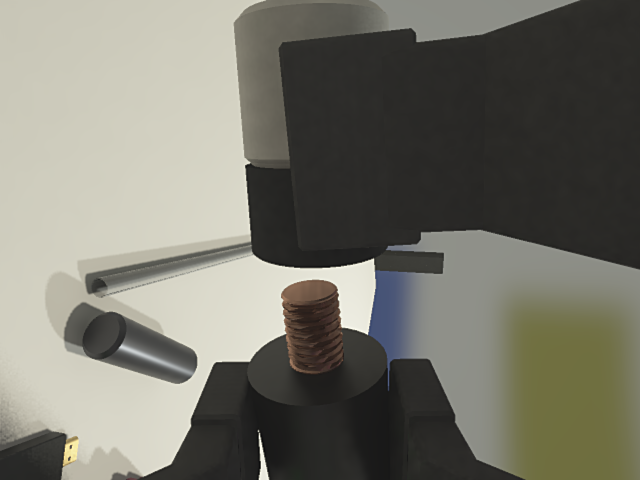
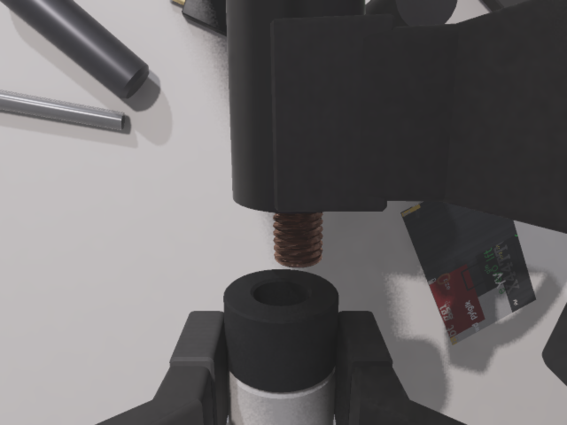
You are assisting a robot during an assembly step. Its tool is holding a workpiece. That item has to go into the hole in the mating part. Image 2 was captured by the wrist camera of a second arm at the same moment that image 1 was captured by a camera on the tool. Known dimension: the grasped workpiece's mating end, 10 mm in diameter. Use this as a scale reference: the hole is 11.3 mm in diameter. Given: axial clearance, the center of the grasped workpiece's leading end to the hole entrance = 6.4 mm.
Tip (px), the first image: (309, 289)
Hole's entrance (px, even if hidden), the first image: (319, 247)
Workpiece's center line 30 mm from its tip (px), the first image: (325, 436)
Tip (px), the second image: (298, 257)
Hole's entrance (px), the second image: (281, 290)
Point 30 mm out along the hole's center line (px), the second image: (281, 140)
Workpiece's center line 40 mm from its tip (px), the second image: (295, 43)
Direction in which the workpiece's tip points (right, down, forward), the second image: [0.03, 0.95, 0.31]
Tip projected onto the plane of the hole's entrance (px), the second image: (297, 287)
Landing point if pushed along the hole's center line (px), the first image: (307, 253)

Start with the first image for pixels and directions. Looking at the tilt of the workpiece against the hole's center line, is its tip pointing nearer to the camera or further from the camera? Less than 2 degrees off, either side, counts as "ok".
ok

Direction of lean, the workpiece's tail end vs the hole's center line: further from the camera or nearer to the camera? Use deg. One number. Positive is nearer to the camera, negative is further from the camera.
-1

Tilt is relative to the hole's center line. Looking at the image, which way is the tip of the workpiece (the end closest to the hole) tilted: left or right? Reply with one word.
left

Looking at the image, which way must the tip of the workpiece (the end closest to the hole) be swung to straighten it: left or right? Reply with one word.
right

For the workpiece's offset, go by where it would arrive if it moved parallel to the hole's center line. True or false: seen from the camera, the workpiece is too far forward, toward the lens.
True

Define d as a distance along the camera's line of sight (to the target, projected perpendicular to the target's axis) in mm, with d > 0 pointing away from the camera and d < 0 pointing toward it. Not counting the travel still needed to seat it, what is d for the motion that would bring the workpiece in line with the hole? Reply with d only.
3.3

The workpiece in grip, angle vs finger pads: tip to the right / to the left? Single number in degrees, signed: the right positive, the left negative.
-5

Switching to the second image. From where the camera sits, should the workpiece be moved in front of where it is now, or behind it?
in front

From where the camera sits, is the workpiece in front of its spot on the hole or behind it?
behind
